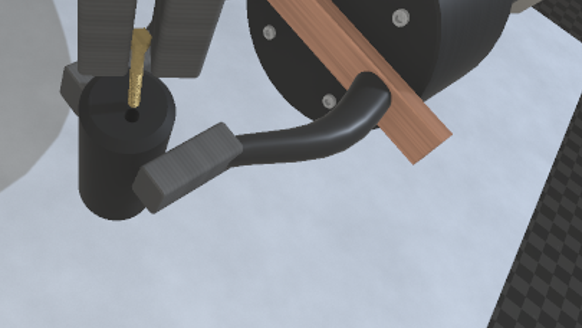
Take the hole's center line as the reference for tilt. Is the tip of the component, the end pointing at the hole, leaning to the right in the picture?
Yes
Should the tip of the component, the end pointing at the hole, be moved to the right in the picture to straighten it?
No
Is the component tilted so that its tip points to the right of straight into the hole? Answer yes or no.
yes
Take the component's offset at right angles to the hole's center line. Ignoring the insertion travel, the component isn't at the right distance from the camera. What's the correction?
Bring it closer to the camera.
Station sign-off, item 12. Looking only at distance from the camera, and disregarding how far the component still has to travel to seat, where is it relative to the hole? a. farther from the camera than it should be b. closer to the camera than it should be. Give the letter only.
a
